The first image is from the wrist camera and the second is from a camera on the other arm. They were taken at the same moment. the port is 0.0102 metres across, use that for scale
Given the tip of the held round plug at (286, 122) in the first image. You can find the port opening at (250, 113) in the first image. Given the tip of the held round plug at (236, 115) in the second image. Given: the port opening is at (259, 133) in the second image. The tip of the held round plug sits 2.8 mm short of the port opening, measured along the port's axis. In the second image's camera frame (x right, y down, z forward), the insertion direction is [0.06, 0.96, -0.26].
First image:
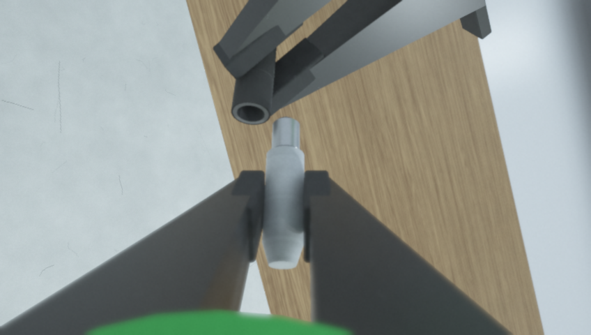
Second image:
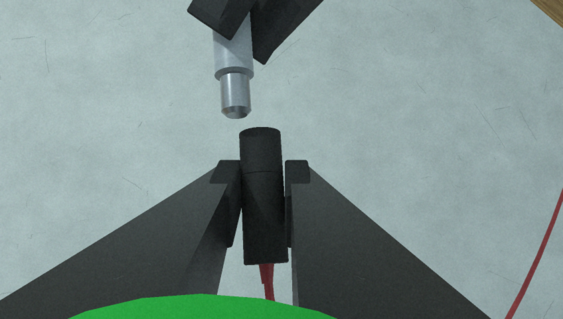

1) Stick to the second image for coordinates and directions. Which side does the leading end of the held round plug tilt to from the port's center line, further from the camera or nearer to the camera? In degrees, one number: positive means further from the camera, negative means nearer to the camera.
2

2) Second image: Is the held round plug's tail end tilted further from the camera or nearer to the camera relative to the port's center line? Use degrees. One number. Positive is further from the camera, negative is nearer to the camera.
-2

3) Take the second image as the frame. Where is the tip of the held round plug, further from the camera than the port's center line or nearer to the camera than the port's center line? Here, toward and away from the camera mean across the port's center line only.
Nearer

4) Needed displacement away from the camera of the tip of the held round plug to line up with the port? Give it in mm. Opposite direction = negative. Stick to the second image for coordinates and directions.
11
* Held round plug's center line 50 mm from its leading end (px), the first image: (282, 257)
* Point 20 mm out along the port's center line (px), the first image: (245, 161)
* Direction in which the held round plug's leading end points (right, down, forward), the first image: [0.01, -0.88, 0.48]
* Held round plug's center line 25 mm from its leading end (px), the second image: (232, 45)
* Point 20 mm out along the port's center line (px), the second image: (257, 81)
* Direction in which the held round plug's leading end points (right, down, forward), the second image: [0.08, 0.97, -0.23]
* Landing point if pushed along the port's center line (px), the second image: (236, 123)
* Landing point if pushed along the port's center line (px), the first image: (286, 115)
